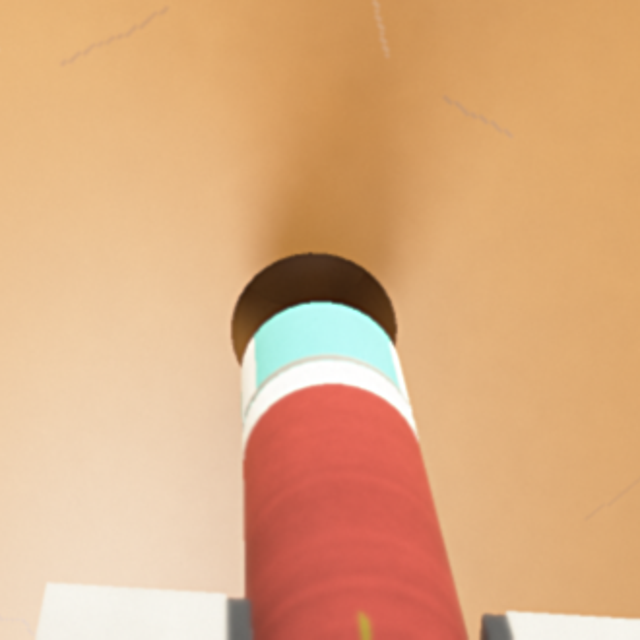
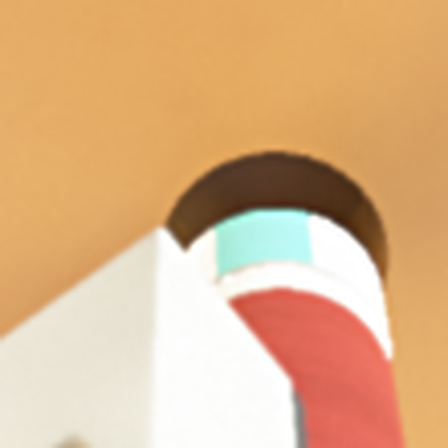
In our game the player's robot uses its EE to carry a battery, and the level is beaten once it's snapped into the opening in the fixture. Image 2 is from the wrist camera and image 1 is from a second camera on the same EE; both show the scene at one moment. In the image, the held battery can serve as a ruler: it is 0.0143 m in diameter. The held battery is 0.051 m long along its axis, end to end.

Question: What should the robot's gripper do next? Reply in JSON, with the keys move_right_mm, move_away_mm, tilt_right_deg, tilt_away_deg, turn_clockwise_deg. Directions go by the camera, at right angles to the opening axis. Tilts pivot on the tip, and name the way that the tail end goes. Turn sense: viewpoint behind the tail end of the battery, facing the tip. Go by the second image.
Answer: {"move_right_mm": 0.2, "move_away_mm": -0.1, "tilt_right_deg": 0, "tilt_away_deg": 0, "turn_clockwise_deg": 0}

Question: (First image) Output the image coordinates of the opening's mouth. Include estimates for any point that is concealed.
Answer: (313, 330)

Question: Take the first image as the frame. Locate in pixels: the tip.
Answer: (320, 374)

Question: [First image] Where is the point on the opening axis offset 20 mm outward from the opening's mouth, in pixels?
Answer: (331, 459)

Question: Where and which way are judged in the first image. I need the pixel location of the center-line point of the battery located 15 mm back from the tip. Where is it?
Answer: (334, 481)

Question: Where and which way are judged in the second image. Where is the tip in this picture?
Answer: (273, 307)

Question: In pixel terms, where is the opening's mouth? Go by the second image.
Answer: (273, 260)

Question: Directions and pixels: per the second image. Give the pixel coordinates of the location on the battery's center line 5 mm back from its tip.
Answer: (276, 338)

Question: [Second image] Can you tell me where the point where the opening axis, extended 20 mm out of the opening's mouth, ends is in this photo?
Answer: (281, 382)

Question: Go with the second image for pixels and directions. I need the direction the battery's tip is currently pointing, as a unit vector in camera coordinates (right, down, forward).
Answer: [0.02, -0.43, 0.90]

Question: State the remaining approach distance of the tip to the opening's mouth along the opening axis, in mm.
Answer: 8 mm

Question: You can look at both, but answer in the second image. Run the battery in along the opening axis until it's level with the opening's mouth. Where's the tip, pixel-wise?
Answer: (270, 261)

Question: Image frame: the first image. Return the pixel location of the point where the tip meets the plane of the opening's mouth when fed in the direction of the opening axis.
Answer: (313, 328)

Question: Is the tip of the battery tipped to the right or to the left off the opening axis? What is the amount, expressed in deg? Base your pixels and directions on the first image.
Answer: 0 degrees
